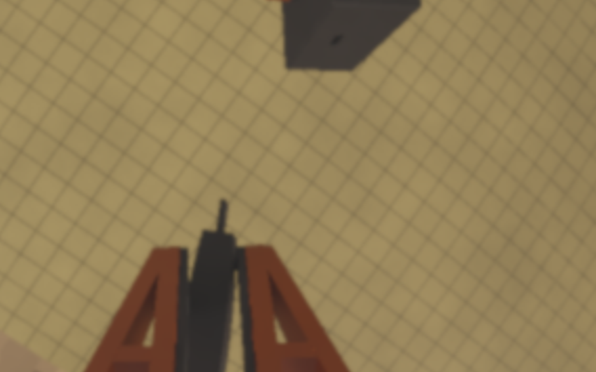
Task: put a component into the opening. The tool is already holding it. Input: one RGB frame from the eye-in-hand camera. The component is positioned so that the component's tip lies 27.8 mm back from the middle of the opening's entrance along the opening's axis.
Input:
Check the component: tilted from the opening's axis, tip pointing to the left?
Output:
No
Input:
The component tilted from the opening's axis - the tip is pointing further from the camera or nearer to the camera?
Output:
Further
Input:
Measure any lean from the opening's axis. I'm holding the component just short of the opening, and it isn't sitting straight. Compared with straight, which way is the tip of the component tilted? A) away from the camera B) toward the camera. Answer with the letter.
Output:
A
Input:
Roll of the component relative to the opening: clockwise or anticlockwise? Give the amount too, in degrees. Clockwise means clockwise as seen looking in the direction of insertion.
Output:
Can't tell exactly from this view: somewhere between 1° anticlockwise and 29° anticlockwise. A closer look or another angle would help.
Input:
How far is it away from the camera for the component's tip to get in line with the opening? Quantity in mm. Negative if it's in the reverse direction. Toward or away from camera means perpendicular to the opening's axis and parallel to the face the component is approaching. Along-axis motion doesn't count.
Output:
5.7
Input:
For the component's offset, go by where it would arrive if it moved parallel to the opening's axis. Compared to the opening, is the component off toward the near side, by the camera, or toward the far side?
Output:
Toward the near side, 5.7 mm.
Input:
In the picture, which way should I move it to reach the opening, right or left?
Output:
right
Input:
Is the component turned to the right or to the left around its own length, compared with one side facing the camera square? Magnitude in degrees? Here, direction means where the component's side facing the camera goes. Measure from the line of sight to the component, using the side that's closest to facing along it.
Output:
Hard to tell from this view: somewhere between 29° left and 0°. A closer look or another angle would help.
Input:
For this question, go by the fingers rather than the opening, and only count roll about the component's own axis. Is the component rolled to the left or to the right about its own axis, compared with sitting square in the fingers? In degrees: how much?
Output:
Can't tell exactly from this view: somewhere between 25° left and 3° right. I'd look again from closer, or from another side.
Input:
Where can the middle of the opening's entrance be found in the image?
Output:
(337, 40)
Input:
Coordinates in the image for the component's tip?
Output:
(224, 201)
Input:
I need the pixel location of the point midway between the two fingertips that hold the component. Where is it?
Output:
(212, 257)
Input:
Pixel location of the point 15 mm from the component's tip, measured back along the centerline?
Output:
(212, 294)
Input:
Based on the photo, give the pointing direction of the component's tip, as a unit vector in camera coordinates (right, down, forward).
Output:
[0.14, -0.98, 0.12]
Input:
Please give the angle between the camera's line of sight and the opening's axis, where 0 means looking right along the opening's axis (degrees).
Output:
73
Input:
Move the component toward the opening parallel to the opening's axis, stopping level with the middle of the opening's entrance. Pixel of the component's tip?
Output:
(219, 35)
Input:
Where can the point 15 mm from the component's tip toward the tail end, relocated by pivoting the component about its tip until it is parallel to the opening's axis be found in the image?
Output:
(226, 295)
